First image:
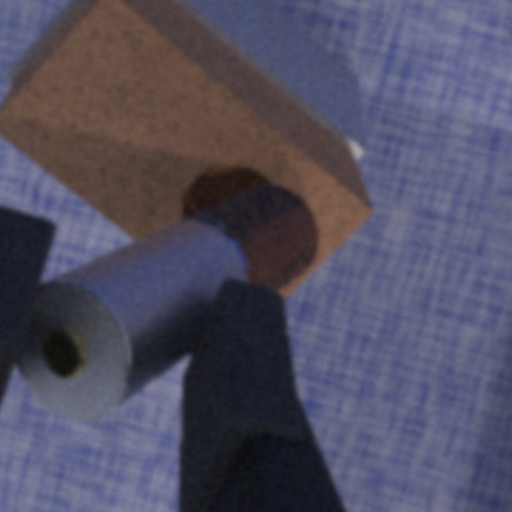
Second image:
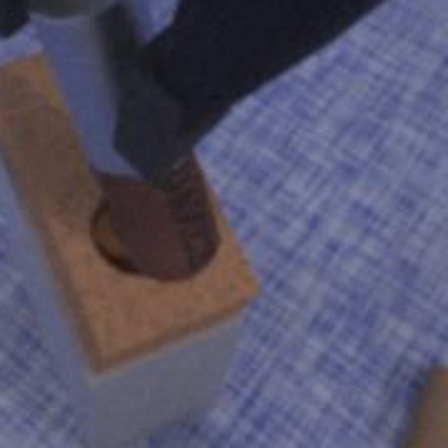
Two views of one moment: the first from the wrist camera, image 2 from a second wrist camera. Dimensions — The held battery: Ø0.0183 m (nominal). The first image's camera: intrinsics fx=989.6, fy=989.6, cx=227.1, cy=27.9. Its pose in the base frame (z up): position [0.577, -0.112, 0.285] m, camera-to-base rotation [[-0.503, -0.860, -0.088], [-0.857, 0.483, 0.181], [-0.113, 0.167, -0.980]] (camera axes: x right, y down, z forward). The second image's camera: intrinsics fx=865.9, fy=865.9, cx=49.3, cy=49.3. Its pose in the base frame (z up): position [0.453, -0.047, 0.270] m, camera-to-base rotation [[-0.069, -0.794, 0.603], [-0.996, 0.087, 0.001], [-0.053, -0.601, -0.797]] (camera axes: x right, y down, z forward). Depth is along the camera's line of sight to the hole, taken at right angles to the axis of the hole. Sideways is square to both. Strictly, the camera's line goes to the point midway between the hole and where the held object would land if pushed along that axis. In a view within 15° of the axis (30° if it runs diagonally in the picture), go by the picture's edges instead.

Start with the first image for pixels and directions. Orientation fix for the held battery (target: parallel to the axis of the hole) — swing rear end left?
no
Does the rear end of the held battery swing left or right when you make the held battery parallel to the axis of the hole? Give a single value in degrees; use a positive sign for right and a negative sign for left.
+26.2
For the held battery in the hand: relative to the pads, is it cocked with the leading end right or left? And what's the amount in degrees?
30.5° right
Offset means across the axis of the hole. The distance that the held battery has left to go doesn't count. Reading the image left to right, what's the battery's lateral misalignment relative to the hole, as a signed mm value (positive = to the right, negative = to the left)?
+7.6 mm
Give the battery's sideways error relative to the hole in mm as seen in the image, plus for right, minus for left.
+7.6 mm
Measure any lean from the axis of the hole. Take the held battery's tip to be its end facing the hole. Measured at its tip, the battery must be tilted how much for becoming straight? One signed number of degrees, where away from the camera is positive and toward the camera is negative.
-16.5°
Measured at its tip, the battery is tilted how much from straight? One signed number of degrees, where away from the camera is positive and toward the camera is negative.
+16.5°
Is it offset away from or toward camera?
Away
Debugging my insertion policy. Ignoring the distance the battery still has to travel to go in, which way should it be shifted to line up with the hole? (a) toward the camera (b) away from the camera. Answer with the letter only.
a
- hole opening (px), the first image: (231, 211)
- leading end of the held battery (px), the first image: (273, 232)
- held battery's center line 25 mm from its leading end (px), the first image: (212, 268)
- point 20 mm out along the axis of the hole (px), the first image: (234, 265)
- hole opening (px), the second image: (138, 227)
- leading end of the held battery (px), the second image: (174, 244)
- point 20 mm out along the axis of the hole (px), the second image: (149, 198)
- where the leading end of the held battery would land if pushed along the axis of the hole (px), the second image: (170, 251)
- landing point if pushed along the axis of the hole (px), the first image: (271, 218)
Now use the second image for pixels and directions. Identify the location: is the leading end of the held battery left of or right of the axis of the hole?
right
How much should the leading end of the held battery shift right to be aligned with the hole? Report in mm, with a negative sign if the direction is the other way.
-7.7
